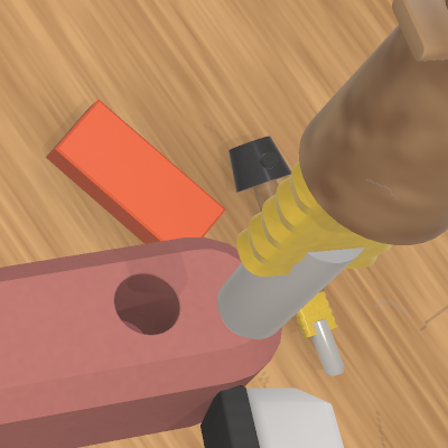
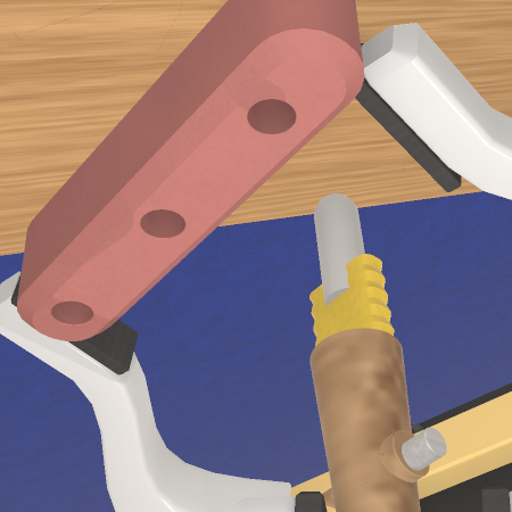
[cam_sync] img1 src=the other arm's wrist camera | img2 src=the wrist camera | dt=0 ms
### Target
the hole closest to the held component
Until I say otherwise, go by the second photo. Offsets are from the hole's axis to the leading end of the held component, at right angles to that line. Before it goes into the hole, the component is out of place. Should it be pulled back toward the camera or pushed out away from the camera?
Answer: Pulled back
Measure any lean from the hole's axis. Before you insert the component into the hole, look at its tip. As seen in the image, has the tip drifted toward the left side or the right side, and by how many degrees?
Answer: The left side, 2.0 degrees
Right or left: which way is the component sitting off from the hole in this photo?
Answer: right
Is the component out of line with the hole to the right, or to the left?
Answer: right
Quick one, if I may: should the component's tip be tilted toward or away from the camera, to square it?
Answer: Toward
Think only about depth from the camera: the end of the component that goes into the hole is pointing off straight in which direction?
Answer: Away from the camera
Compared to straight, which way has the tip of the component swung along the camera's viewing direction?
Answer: Away from the camera
